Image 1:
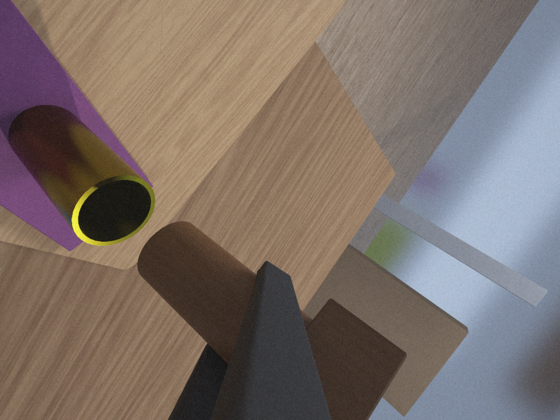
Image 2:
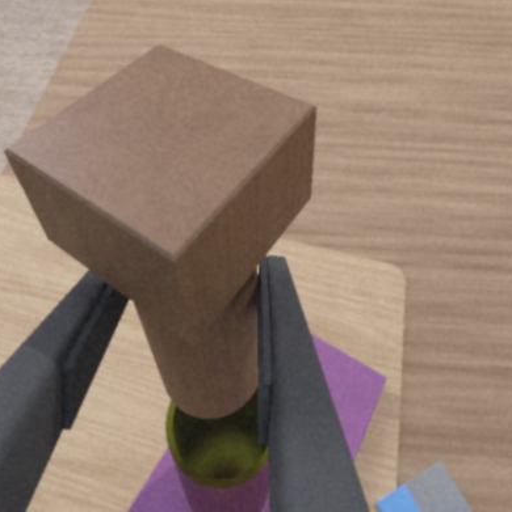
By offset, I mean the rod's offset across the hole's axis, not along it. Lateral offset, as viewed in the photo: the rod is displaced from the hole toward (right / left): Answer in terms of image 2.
Left
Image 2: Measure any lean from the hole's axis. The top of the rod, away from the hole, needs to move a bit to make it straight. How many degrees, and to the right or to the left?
3° to the right
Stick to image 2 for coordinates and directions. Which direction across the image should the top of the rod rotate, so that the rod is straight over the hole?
Right
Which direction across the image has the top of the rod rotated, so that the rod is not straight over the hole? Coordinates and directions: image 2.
Left
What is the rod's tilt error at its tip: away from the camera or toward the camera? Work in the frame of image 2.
The tip is off by 3° toward the camera.
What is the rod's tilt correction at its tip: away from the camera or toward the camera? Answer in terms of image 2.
The tip needs 3° away from the camera.
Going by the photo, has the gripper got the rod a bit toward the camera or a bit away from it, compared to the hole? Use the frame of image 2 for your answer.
A bit away from the camera, 5 mm.
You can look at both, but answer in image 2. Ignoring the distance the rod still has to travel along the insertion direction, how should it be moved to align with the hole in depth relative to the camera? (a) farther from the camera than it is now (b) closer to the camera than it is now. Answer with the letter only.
b
